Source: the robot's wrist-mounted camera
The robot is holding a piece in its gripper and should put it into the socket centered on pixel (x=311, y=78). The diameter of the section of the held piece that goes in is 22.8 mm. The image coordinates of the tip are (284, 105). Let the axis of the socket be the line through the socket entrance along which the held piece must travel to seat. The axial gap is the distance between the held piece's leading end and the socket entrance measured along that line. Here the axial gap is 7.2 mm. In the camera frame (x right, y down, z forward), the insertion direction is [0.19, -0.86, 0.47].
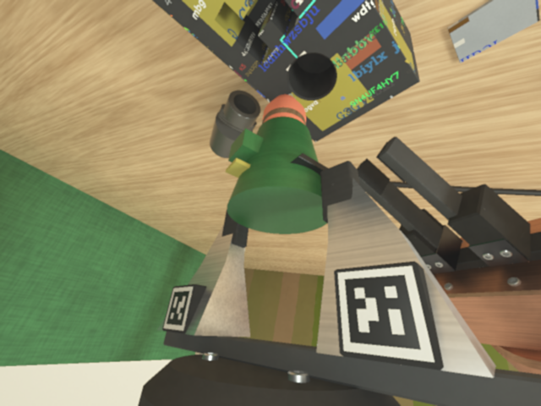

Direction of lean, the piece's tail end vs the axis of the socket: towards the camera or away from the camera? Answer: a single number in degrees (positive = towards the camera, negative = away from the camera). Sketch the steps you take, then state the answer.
Tip at (284, 105)
50 mm back along its center line: (281, 179)
If it were straight, that would be at (267, 179)
The difference has a component of 1.2 px towards the camera
At about 1.24 px/mm, that's 1.2 / 1.24 = 1.0 mm
Its tail end leans asin(1.0 / 50) = 1° that way, so its tip points away from the camera
Final answer: 1

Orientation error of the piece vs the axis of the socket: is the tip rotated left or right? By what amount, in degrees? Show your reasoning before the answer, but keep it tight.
Tip at (284, 105)
50 mm back along its center line: (281, 179)
If it were straight, that would be at (267, 179)
The difference has a component of 13.5 px right
At about 2.22 px/mm, that's 13.5 / 2.22 = 6.1 mm
Its tail end leans asin(6.1 / 50) = 7° that way, so its tip points left
Final answer: Left, 7°

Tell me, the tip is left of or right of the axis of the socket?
Left

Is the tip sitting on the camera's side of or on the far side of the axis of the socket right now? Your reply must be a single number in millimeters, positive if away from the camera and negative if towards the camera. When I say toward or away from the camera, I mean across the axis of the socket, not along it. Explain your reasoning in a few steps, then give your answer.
Tip at (284, 105), socket at (311, 78)
Gap along the axis ≈ 7.2 mm
Pushed straight in, it lands at (286, 97)
Its miss has a component of 22.7 px away from the camera
Scale that way ≈ 1.71 px/mm
Offset = 22.7 / 1.71 = 13.3 mm
Final answer: 13.3
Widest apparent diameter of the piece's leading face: 25 px
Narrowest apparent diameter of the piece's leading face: 21 px
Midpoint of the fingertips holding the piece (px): (280, 193)
